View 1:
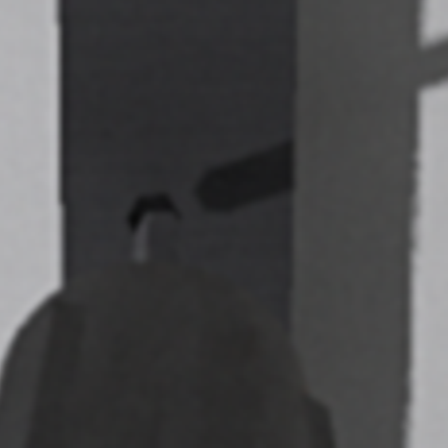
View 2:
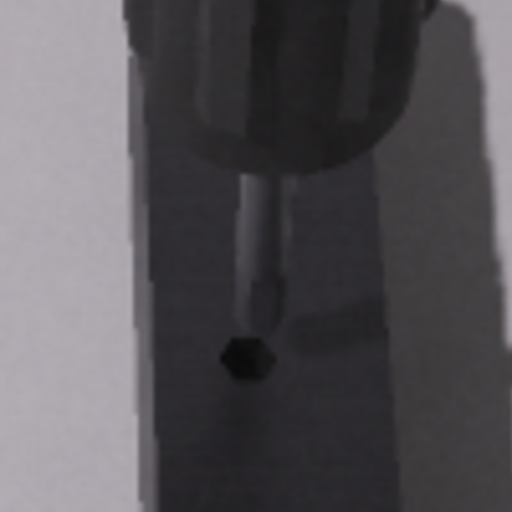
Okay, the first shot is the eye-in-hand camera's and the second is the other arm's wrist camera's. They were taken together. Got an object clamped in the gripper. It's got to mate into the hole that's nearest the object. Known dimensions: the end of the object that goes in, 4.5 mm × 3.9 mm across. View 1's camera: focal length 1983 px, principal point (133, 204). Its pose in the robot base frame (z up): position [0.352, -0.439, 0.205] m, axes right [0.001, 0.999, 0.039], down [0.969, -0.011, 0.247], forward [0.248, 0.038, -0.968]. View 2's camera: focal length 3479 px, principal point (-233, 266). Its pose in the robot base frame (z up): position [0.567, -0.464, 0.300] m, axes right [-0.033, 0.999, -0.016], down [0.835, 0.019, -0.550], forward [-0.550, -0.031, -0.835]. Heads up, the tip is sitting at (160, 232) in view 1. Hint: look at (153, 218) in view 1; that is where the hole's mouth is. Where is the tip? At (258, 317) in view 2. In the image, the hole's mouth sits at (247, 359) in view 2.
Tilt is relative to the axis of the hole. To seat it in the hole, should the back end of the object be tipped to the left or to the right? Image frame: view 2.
right

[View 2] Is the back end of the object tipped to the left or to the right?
left

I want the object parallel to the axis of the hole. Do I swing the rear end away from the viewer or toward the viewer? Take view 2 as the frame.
away

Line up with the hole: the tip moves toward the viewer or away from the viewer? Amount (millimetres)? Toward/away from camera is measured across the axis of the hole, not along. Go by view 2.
0 mm
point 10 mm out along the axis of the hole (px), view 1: (159, 247)
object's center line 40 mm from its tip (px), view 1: (151, 406)
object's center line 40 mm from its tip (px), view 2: (275, 66)
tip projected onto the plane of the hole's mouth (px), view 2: (251, 355)
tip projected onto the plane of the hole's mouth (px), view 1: (157, 214)
